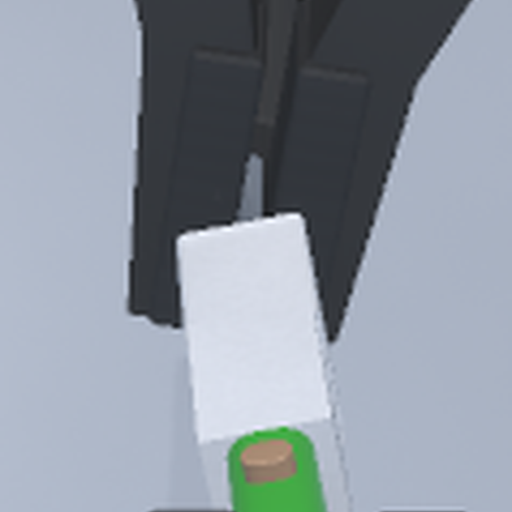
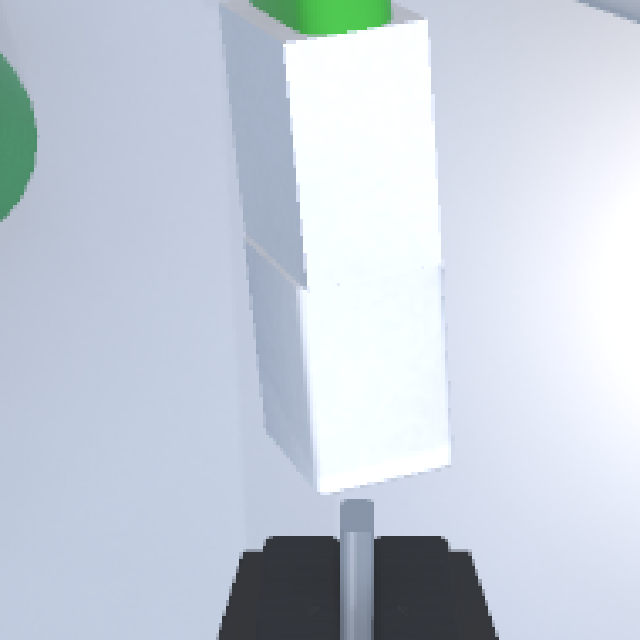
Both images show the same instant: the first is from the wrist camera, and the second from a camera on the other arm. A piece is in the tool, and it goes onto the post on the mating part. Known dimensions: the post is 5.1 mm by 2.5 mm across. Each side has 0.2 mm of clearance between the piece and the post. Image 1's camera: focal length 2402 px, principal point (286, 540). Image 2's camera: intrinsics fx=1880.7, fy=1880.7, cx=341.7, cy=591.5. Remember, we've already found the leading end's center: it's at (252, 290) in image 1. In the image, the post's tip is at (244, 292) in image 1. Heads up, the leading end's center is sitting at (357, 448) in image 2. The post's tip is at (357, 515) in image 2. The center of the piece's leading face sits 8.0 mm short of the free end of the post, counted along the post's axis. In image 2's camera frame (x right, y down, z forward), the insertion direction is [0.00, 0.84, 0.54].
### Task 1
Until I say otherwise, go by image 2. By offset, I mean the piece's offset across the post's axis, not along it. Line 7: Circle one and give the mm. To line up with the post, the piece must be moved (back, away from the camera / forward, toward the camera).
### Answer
Back, away from the camera, 4 mm
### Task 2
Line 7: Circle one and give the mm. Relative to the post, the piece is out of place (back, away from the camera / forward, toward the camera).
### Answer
Forward, toward the camera, 4 mm
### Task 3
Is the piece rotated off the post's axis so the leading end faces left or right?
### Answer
Right
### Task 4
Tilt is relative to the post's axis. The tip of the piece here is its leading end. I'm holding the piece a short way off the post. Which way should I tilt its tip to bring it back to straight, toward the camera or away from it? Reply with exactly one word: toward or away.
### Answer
away
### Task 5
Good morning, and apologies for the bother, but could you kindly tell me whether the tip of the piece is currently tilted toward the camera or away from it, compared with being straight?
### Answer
Toward
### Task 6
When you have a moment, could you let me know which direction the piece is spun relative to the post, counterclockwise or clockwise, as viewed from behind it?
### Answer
Counterclockwise
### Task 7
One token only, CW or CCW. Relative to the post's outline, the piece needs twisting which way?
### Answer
CW
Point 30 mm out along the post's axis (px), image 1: (241, 469)
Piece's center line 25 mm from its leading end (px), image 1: (276, 463)
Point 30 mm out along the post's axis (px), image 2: (359, 133)
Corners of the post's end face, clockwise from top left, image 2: (340, 498), (373, 498), (374, 532), (340, 532)
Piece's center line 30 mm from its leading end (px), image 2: (320, 27)
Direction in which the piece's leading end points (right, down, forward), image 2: [0.08, 0.87, 0.49]
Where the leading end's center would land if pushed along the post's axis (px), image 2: (356, 543)
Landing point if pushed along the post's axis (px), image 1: (253, 248)
